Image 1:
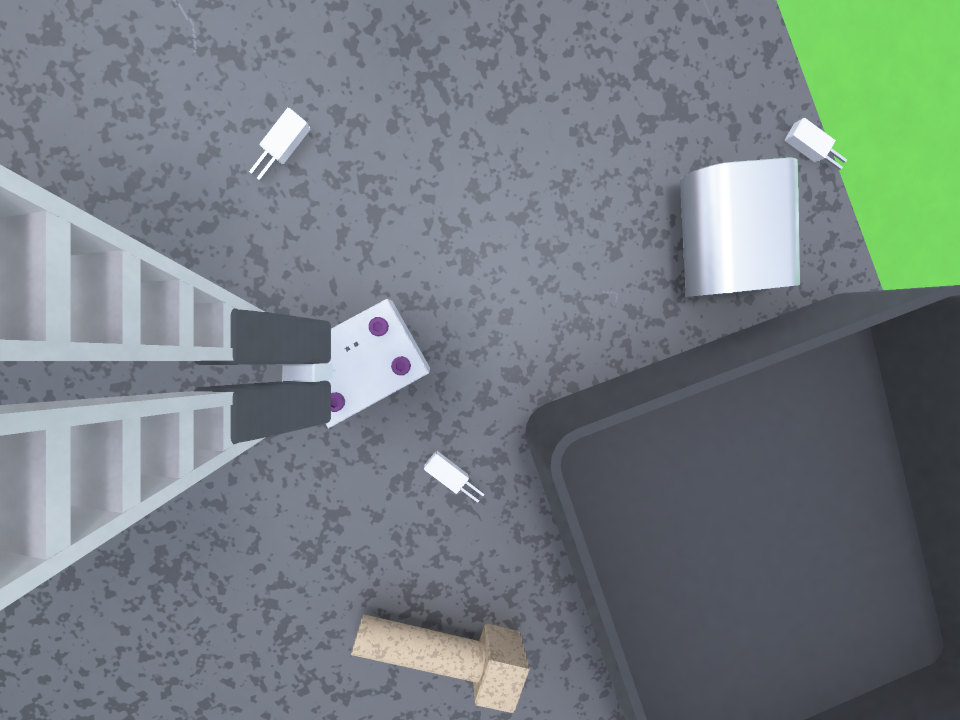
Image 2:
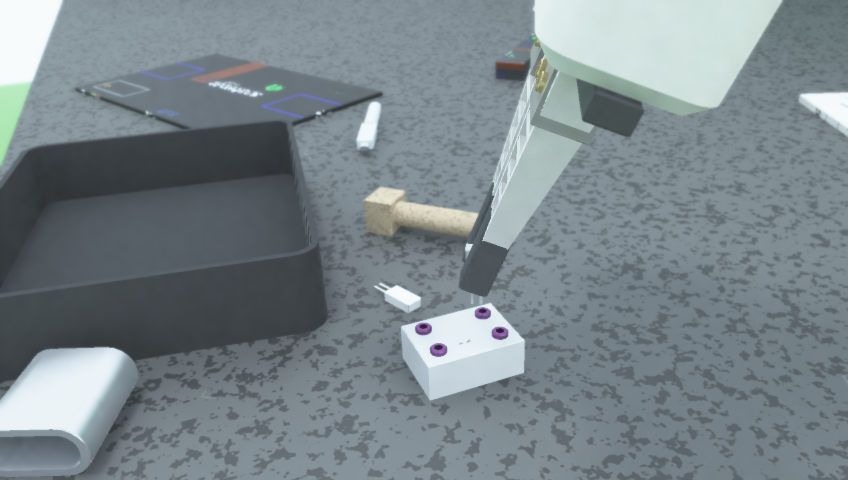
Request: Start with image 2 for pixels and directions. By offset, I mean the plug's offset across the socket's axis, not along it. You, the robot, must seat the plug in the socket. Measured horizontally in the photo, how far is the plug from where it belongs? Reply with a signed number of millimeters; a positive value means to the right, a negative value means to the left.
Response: +3.8 mm
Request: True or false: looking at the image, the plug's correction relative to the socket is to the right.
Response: False
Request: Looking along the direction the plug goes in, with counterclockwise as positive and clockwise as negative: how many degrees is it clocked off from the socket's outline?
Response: -29°
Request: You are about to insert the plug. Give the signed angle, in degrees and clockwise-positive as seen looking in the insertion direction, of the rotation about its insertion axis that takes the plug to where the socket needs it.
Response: -29°
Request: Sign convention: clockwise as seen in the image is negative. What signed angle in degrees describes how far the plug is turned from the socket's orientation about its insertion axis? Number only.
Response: -29
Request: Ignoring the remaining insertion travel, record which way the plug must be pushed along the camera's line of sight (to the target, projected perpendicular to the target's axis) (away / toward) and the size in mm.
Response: Toward, 4.8 mm
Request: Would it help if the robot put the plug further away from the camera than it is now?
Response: No
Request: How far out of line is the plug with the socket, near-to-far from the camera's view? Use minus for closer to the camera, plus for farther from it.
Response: +4.8 mm
